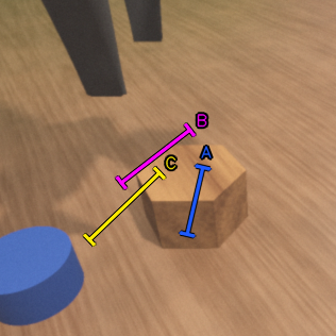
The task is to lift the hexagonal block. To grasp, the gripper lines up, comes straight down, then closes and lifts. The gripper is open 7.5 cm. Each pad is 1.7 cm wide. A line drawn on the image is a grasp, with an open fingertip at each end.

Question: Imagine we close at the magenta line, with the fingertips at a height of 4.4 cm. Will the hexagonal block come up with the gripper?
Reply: No
